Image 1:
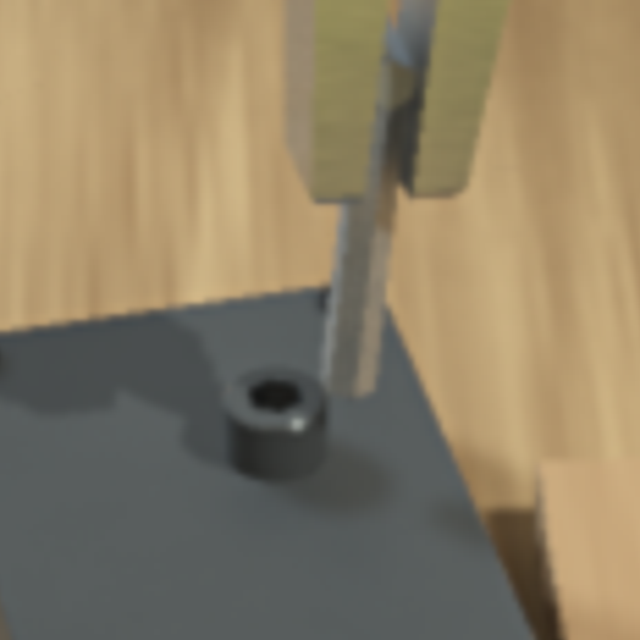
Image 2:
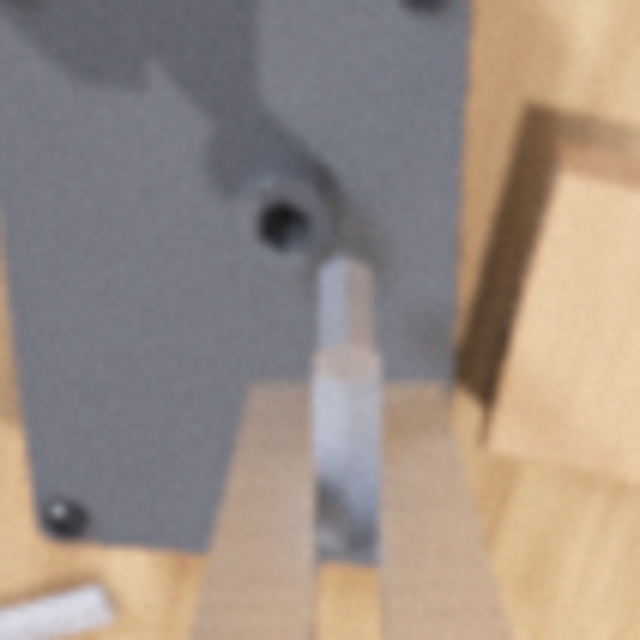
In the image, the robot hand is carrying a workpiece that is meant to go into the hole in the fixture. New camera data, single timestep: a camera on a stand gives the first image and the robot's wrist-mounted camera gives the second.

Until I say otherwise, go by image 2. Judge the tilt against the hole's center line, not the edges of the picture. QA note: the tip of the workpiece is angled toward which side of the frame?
Left

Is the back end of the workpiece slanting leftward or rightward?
It slants rightward.

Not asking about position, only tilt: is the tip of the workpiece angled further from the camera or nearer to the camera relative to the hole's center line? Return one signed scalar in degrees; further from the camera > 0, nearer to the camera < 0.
1.5

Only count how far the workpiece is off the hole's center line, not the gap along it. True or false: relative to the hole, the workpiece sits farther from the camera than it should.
True

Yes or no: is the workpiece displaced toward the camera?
No

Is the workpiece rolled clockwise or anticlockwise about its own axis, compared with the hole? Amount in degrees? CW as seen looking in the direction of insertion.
Unclear from this view: probably between 6.0° clockwise and 23.0° anticlockwise. I'd look again from closer, or from another side.
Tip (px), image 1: [347, 385]
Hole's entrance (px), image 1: [275, 396]
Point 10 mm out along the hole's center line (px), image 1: [274, 330]
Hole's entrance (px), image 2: [282, 227]
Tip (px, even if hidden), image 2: [345, 278]
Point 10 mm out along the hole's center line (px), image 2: [271, 265]
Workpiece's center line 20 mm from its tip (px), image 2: [346, 364]
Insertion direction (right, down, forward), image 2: [0.11, -0.52, 0.85]
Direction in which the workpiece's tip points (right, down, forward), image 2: [0.00, -0.53, 0.85]
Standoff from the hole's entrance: 3.5 mm
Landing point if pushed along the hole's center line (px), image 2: [348, 265]
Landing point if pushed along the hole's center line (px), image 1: [347, 408]

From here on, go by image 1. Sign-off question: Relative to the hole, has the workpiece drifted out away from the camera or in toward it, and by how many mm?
In toward the camera, 2.8 mm
